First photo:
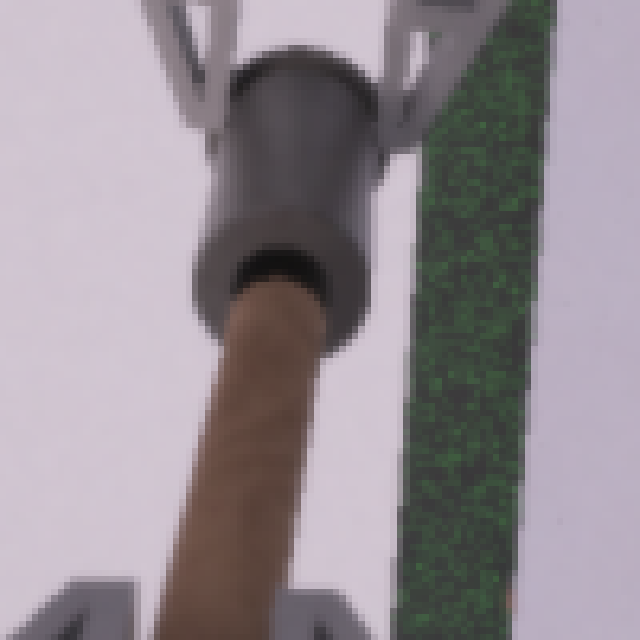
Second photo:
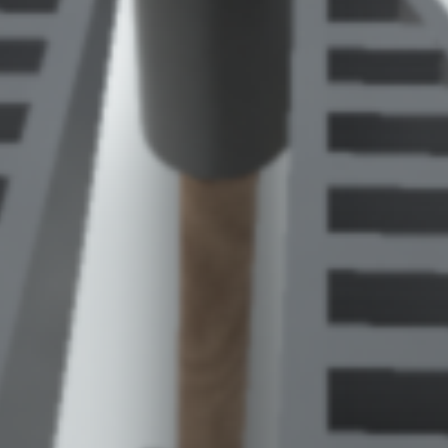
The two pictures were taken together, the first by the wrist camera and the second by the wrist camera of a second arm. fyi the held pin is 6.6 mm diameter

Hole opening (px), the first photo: (281, 290)
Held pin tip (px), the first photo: (277, 323)
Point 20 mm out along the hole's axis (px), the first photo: (265, 427)
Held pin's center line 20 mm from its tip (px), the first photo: (251, 455)
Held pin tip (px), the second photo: (220, 153)
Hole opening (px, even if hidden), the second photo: (219, 116)
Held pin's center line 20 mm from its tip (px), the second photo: (215, 306)
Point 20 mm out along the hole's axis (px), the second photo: (222, 266)
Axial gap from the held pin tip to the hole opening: 4.9 mm
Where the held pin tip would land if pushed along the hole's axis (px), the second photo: (219, 114)
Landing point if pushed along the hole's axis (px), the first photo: (281, 293)

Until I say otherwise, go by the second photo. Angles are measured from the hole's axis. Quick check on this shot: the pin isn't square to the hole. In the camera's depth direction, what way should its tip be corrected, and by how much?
Toward the camera, 2°

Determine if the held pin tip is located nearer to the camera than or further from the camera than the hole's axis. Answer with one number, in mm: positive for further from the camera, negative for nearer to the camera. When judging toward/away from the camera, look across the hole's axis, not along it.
0.2

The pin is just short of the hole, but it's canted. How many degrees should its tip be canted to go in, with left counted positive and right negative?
+2°

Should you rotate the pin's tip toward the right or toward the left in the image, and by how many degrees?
Toward the left, 2°
